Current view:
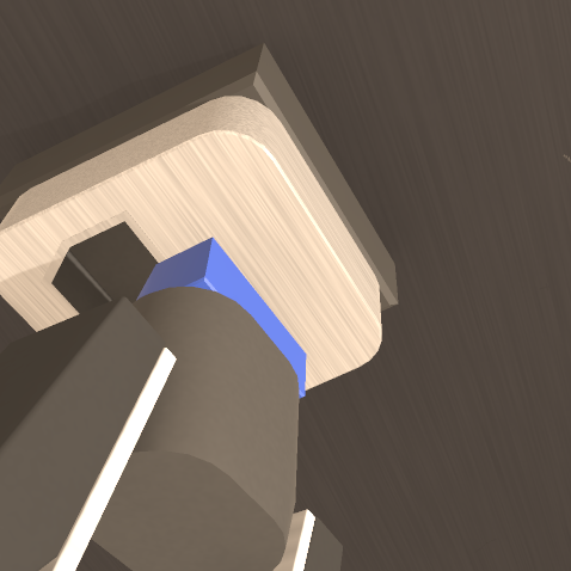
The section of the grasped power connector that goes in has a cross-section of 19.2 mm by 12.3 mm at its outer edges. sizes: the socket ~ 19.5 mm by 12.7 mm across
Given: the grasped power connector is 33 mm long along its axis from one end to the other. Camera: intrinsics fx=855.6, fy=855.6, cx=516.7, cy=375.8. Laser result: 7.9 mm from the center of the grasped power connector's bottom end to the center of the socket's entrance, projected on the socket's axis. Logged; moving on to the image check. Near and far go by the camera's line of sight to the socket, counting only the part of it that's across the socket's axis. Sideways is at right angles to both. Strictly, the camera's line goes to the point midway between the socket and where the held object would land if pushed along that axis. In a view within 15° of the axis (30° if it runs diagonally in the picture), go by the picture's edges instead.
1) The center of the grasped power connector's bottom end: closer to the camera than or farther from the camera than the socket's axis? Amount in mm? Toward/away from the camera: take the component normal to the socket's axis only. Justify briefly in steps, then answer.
Leading end at (217, 318), socket at (132, 304)
Gap along the axis ≈ 7.9 mm
Pushed straight in, it lands at (225, 285)
Its miss has a component of 44.2 px closer to the camera
Scale that way ≈ 6.63 px/mm
Offset = 44.2 / 6.63 = 6.7 mm
=> Closer, 6.7 mm
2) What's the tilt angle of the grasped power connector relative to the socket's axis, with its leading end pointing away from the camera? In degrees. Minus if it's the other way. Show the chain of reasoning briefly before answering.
If it were straight, the grasped power connector would be seen about 34° from end-on
It's seen about 36° from end-on
Its tail end leans 36 - 34 = 2° farther from the camera, so its leading end points closer to the camera
=> -2
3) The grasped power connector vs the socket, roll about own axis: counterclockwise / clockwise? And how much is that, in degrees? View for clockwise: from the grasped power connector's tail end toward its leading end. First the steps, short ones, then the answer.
Across its leading end, its midline runs from (173, 339) to (262, 297)
Matched to the socket, that would run from (172, 339) to (263, 298)
So it's rolled about 1° counterclockwise
=> Counterclockwise, 1 deg
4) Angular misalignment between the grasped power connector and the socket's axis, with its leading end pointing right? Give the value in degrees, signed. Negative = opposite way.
-2
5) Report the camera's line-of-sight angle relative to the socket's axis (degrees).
35 deg
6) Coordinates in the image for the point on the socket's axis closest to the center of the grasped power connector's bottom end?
(119, 339)
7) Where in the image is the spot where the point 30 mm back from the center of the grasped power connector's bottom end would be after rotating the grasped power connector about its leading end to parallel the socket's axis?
(178, 497)
